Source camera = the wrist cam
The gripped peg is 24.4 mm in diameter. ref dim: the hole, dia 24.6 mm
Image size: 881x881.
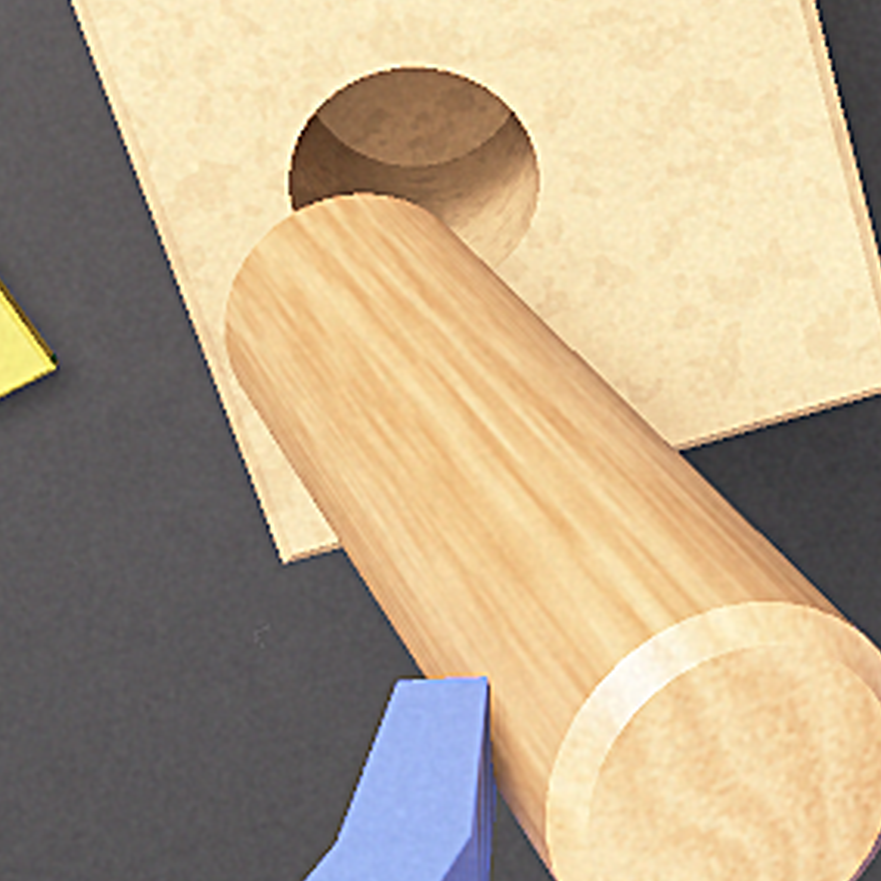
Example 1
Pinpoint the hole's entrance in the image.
(415, 183)

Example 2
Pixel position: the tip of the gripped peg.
(350, 312)

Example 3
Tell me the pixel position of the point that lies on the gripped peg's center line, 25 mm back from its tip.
(419, 396)

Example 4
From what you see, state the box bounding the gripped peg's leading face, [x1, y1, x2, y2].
[242, 209, 455, 413]

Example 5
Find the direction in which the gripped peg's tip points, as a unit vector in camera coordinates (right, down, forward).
[-0.44, -0.26, 0.86]

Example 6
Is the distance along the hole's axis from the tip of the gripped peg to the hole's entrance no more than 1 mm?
no

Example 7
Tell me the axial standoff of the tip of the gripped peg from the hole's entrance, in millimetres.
15.9 mm

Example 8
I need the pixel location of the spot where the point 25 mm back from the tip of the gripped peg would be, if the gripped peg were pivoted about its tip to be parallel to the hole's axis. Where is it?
(345, 431)

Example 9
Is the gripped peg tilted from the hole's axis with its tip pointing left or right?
left

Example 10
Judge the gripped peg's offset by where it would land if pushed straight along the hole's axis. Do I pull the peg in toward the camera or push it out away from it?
Pull it in toward the camera, 7.1 mm.

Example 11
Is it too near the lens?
No

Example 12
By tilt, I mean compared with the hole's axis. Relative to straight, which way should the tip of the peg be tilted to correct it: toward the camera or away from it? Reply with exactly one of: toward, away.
toward

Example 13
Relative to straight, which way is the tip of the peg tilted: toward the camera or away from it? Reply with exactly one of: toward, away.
away

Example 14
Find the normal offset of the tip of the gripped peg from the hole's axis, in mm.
9.2 mm
